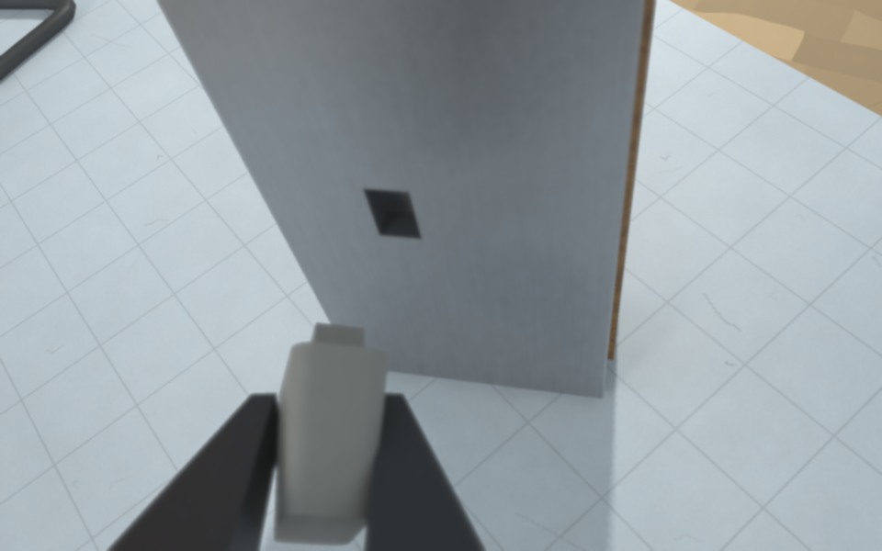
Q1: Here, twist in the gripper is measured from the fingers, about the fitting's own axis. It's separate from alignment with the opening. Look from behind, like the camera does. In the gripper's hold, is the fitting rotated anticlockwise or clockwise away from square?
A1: It's rotated clockwise by 16 degrees.
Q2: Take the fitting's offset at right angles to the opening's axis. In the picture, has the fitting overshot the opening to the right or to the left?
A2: It has overshot to the left.
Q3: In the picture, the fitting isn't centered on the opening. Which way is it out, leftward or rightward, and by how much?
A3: Leftward, 4 mm
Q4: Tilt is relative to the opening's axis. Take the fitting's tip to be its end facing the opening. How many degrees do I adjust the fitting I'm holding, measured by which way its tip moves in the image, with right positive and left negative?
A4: 11°
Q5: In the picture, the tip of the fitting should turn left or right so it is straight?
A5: right
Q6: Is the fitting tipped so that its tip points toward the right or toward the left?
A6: Its tip points toward the left.
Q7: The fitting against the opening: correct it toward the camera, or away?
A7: toward the camera
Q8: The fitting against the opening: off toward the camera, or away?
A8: away
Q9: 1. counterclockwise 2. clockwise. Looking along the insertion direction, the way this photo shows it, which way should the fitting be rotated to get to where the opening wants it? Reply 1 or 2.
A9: 1
